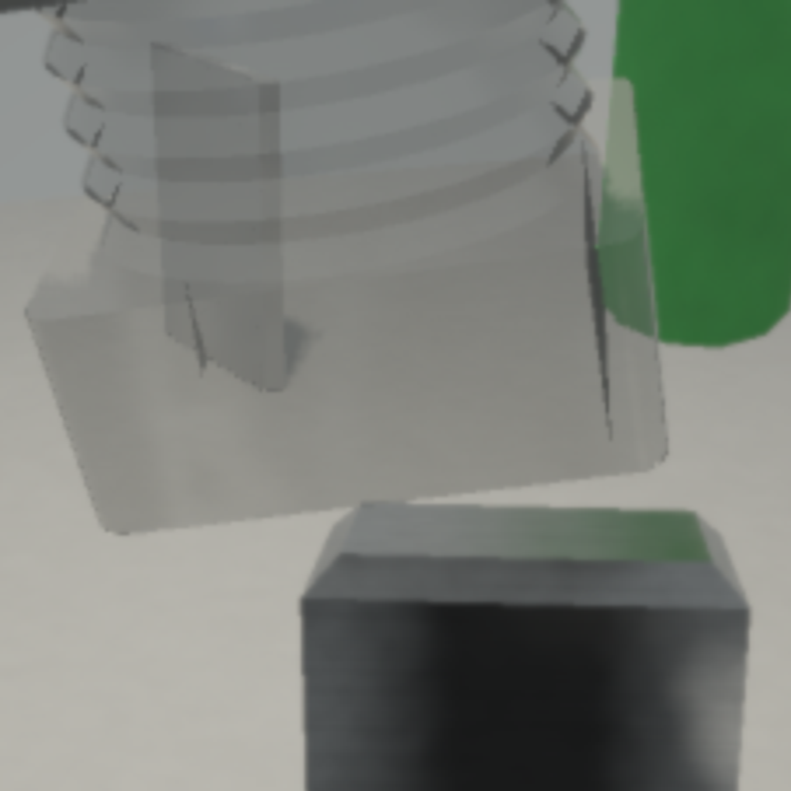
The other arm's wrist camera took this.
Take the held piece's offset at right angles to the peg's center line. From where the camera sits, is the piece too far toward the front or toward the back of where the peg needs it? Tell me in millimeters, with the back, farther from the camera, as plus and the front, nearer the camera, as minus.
+4 mm
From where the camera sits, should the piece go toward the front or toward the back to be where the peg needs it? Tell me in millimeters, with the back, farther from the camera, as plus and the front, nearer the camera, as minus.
-4 mm
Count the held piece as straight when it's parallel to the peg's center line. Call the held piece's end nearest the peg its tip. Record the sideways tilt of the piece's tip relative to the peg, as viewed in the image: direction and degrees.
Right, 10.3°
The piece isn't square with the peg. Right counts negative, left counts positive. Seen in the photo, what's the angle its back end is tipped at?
10.3°
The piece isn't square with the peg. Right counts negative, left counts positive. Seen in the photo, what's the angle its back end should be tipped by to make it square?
-10.3°
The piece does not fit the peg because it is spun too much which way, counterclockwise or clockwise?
clockwise
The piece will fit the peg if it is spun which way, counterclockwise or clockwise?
counterclockwise
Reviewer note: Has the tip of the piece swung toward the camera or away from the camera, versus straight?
The tip has swung 17.7° away from the camera.
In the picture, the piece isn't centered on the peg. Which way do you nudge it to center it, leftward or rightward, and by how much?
Rightward, 8 mm
